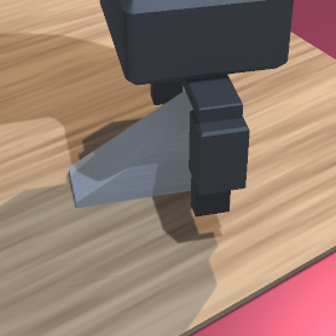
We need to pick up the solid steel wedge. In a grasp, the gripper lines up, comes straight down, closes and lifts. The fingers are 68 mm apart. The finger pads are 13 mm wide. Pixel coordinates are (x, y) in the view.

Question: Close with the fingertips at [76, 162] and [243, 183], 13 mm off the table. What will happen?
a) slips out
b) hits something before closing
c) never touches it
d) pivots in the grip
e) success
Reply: a
